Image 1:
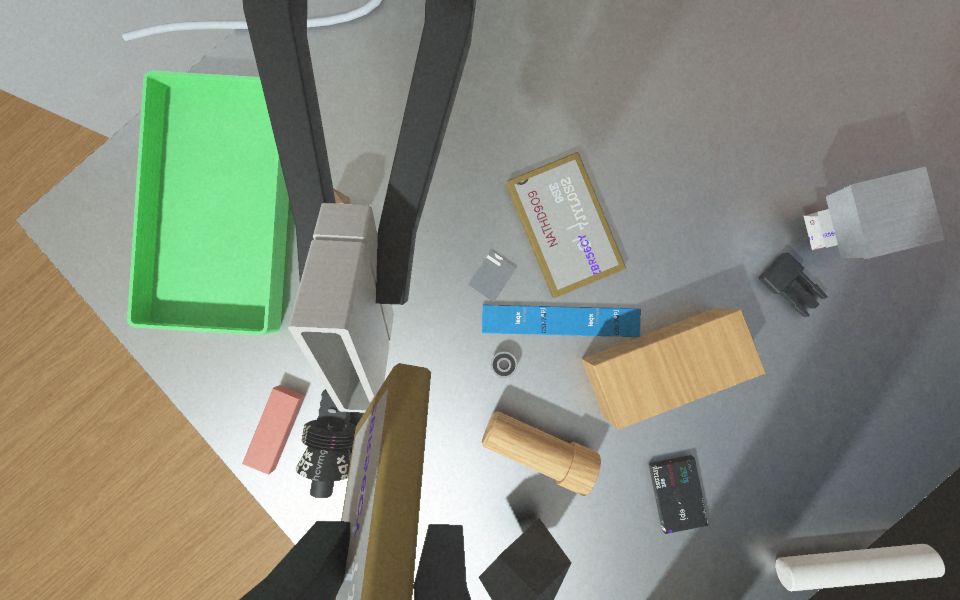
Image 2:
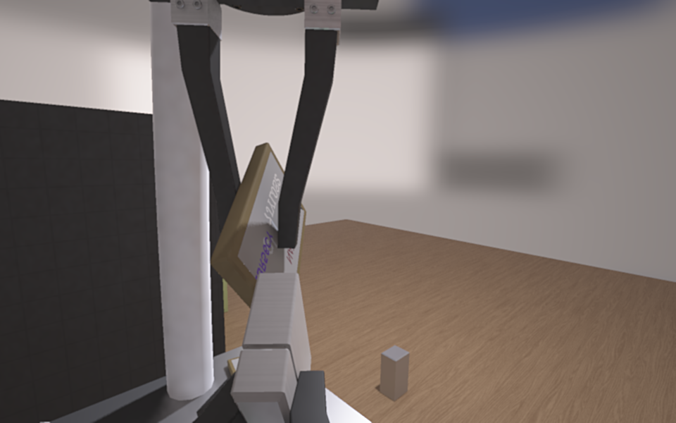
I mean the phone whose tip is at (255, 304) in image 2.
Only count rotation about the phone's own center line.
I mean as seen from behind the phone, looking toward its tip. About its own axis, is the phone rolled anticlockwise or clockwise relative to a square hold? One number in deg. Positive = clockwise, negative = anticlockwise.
21.9
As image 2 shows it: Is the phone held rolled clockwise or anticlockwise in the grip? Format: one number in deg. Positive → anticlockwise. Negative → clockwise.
21.9
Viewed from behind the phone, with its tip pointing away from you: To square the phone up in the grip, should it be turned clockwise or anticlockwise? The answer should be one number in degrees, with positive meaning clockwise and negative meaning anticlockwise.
-21.9
